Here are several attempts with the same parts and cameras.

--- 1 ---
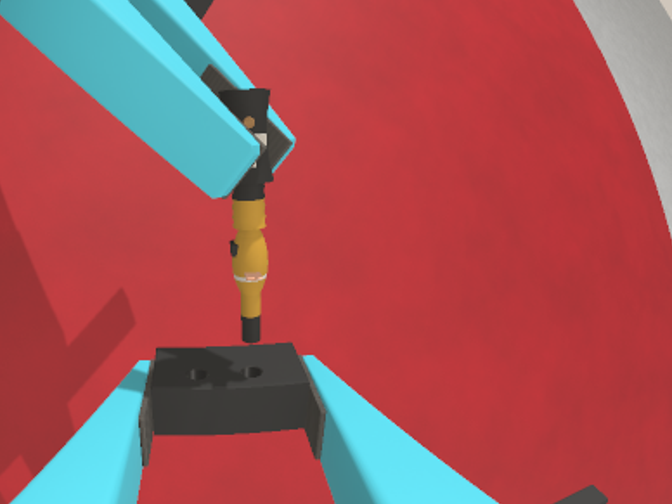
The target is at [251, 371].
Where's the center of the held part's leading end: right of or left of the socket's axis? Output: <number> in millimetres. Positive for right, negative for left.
0
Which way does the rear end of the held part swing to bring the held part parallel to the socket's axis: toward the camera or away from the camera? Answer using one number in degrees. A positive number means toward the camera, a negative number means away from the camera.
2.0
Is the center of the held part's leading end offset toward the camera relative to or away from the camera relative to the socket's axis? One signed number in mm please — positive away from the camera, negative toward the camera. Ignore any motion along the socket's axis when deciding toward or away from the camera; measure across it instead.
-3
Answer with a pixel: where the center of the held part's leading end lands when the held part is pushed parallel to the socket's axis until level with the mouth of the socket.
[250, 377]
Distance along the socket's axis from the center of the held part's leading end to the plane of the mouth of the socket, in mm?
11 mm

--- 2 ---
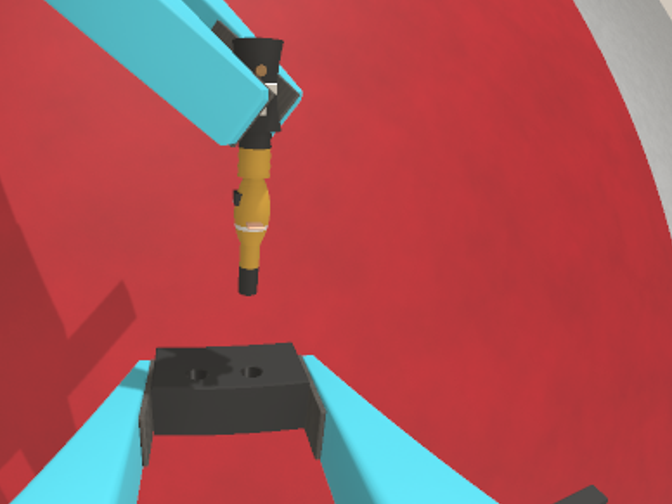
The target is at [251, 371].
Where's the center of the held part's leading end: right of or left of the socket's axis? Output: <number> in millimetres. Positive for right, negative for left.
-2
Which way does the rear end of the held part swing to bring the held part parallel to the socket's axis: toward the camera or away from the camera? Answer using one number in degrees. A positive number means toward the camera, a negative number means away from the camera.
-0.7
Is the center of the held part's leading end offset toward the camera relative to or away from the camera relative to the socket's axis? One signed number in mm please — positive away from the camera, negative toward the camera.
1
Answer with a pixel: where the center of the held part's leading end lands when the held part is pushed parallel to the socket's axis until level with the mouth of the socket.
[245, 370]
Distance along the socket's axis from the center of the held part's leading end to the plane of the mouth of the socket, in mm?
23 mm

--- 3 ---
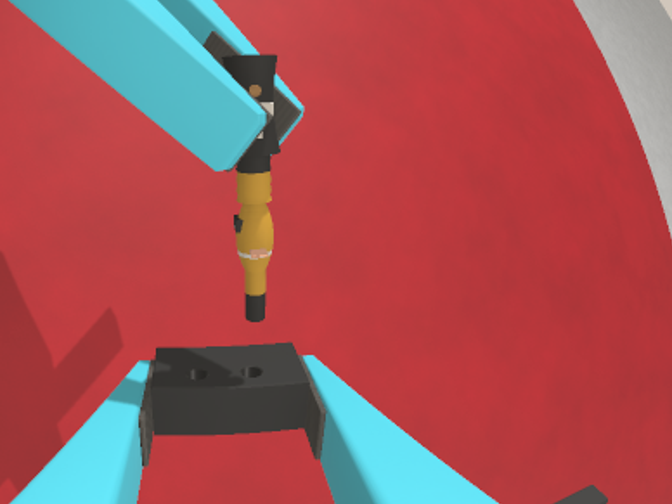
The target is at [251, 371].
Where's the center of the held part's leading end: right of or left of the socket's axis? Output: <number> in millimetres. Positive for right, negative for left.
1
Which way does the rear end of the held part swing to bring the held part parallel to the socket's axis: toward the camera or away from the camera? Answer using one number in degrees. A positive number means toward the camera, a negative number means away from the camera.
-2.3
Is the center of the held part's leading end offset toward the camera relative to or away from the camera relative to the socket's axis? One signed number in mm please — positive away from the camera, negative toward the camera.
-5
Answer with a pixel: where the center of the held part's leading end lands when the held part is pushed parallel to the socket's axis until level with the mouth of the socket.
[253, 381]
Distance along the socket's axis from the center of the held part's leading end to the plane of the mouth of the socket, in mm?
18 mm

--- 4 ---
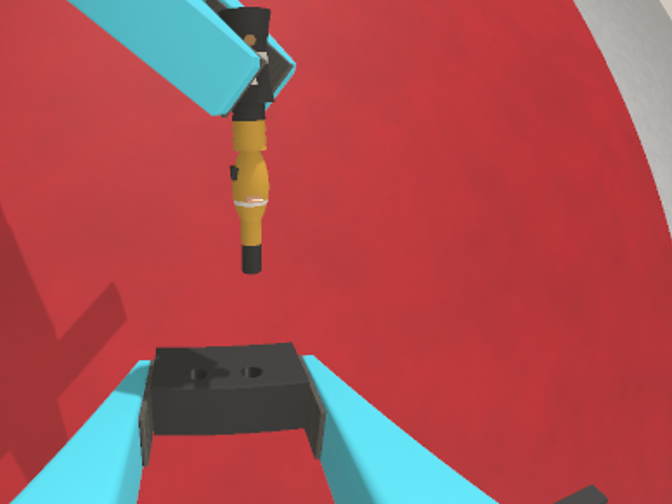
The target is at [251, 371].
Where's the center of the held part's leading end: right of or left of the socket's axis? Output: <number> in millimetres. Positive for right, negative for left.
-1
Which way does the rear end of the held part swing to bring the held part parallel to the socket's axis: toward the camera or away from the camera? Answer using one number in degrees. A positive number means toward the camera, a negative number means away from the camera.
-1.1
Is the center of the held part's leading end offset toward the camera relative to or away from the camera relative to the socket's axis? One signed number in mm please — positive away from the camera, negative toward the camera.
-1
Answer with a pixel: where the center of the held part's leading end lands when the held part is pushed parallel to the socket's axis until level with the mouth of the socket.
[249, 373]
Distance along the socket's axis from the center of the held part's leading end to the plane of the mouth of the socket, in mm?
29 mm

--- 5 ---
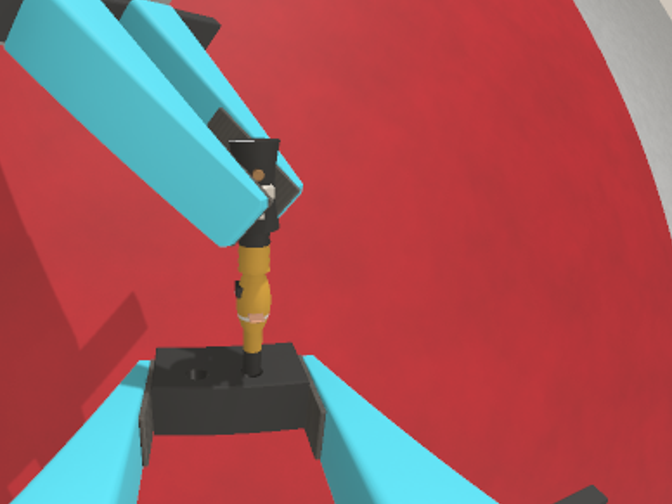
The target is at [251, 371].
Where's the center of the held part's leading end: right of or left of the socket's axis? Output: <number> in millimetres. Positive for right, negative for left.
0
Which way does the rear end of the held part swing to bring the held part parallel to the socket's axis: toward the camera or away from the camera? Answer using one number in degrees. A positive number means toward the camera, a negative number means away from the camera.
0.0
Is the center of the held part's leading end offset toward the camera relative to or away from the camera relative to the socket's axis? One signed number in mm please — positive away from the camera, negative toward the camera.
0
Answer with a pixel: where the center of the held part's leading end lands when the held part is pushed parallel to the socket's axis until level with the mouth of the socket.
[251, 371]
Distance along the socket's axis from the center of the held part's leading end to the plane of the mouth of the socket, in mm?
0 mm

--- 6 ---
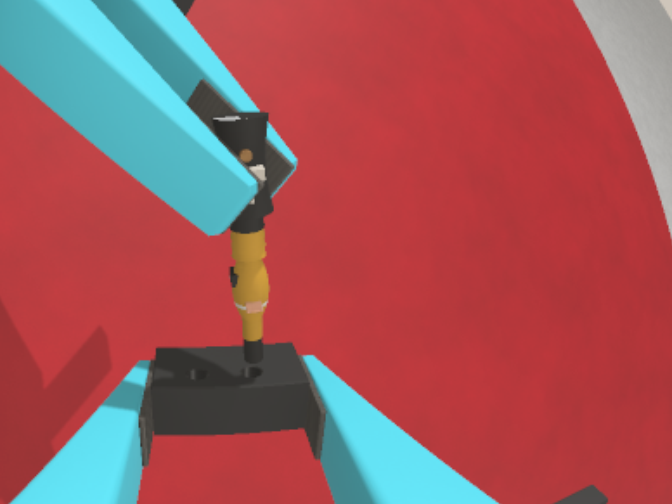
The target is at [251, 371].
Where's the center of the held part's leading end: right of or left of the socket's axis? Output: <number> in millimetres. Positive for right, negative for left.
0
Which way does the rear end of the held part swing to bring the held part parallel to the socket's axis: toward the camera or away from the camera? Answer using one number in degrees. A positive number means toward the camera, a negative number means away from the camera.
-6.3
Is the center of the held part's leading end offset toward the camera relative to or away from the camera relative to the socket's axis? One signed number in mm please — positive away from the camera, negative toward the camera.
-4
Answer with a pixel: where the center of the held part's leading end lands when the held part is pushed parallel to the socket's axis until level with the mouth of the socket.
[252, 379]
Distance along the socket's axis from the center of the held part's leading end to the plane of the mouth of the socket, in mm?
6 mm

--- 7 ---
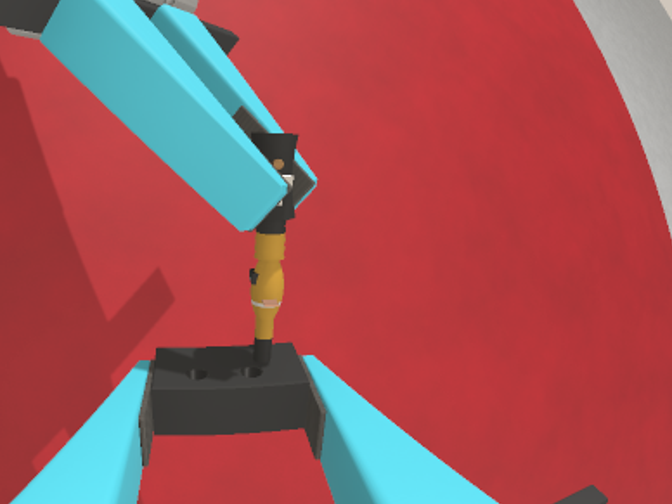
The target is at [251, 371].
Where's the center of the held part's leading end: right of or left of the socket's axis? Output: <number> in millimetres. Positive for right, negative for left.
2
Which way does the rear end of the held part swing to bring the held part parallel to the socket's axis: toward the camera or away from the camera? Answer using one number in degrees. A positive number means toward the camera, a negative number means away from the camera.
3.9
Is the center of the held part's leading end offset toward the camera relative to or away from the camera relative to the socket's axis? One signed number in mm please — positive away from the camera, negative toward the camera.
4
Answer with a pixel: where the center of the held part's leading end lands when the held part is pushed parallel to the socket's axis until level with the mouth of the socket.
[261, 363]
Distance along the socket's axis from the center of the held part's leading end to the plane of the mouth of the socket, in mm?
1 mm

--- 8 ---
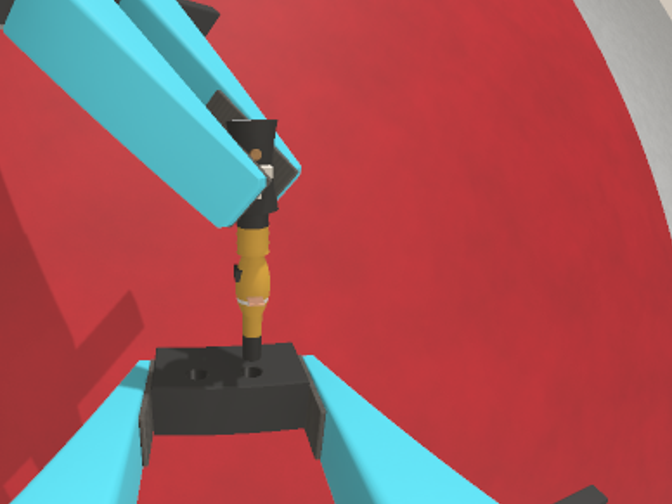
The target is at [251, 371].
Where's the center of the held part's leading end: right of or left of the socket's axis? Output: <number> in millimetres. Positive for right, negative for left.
0
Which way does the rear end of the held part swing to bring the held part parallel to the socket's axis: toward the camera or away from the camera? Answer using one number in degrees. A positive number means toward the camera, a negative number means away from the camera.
-0.2
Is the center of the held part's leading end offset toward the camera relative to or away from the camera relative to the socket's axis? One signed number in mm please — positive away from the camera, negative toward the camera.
0
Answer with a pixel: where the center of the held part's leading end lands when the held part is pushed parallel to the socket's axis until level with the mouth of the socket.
[251, 372]
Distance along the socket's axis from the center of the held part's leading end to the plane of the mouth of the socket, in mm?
5 mm
